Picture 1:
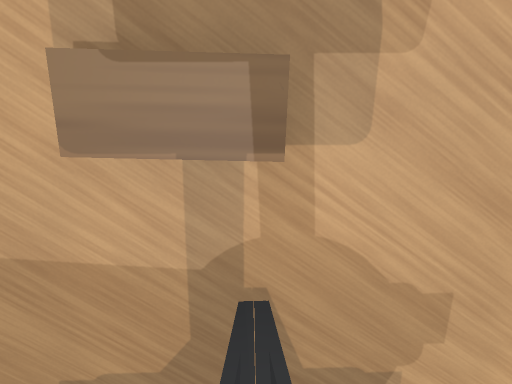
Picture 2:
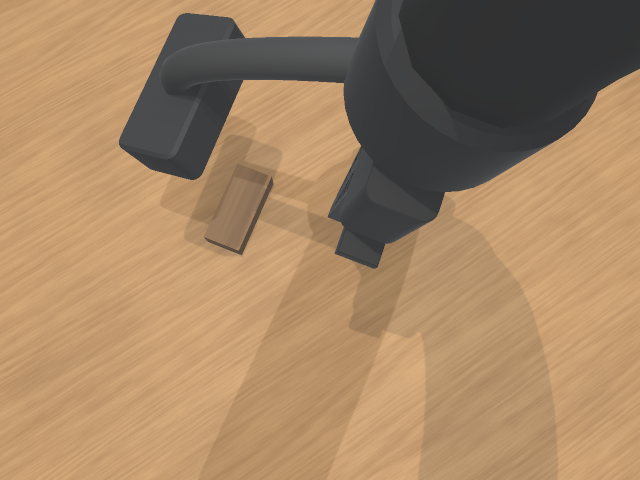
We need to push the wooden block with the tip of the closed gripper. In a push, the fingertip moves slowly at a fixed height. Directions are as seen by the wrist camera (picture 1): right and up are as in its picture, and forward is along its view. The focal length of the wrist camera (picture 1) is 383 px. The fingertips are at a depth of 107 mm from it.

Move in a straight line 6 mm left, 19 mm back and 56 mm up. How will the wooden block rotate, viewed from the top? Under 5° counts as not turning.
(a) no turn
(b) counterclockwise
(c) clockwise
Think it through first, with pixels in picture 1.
The push goes from (253, 312) to (227, 93).
In picture 1, it goes mostly up.
The center of mass is at (176, 104).
The push's line passes right of the center of mass.
Pushing up, right of the center of mass, turns it counterclockwise.
Answer: b
